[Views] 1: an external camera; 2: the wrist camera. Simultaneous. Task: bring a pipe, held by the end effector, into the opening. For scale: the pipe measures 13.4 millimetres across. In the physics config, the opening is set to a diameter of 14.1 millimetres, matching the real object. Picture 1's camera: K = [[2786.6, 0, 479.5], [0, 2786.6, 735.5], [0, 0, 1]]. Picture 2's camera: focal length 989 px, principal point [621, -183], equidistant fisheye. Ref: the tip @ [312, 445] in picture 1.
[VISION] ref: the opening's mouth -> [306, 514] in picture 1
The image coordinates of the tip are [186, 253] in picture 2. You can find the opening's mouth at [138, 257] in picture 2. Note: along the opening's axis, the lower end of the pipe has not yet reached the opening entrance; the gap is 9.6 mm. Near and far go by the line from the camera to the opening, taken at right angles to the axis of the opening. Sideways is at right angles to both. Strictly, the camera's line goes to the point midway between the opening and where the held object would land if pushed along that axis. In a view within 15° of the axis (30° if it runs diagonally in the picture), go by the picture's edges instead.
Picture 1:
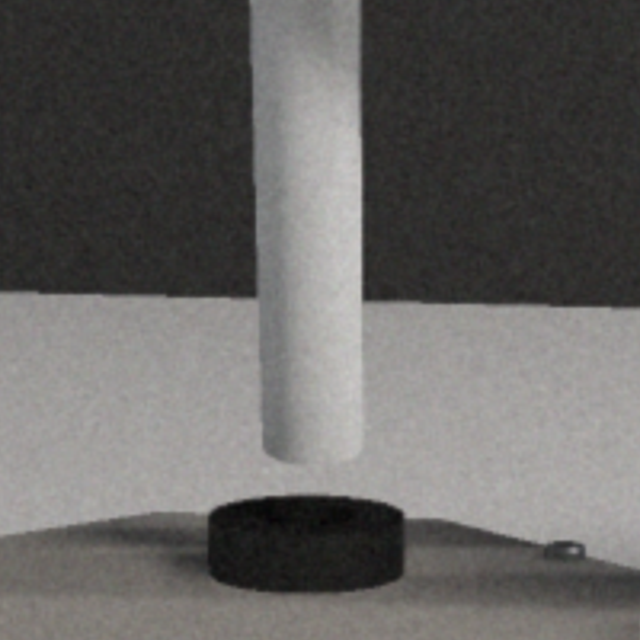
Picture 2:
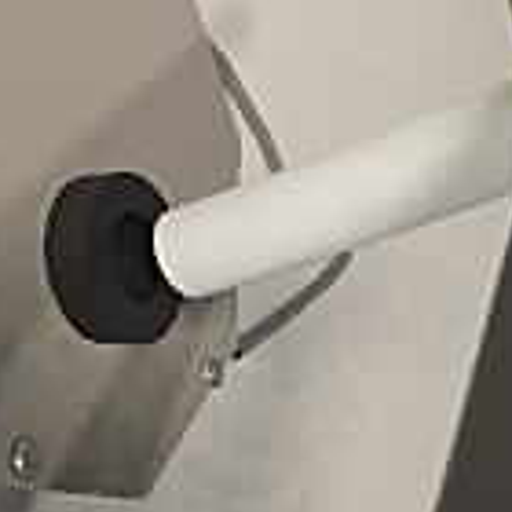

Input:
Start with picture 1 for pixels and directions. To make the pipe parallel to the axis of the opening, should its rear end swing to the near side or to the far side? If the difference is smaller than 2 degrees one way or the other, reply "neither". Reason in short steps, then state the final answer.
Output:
If it were straight, the pipe would be seen about 79° from end-on
It's seen about 66° from end-on
Its rear end leans 79 - 66 = 13° to the near side, so its tip points to the far side
Answer: far side
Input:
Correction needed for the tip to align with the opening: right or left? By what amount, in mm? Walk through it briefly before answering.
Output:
Tip at [312, 445], opening at [306, 514]
Gap along the axis ≈ 9.6 mm
Pushed straight in, it lands at [313, 515]
Its miss has a component of 6.5 px right
Scale that way ≈ 7.45 px/mm
Offset = 6.5 / 7.45 = 0.9 mm
Answer: 0.9 mm left
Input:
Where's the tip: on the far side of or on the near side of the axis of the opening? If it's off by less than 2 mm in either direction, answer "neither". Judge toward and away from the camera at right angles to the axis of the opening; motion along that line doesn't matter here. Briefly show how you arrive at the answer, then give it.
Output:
Picture 1: tip at [312, 445], opening at [306, 514]
Picture 2: tip at [186, 253], opening at [138, 257]
Let g be the gap along the axis, d the offset away from picture 1's camera, and s the offset to the right in picture 1
s ≈ 0.9 mm
In picture 1 it looks 9.2 mm out along the axis: 0.98 g + 0.21 d = 9.2
In picture 2 it looks -0.3 mm across the axis (down is positive): 0.8 d + 0.6 s = -0.3
Solving: g = 9.6 mm, d = -1.0 mm
Answer: neither
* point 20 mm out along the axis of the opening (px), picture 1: [305, 366]
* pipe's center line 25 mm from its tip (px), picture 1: [309, 267]
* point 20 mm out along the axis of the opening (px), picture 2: [251, 251]
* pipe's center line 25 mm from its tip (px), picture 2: [320, 208]
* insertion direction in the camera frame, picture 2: [-0.98, 0.21, 0.05]
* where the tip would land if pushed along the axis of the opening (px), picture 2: [133, 256]
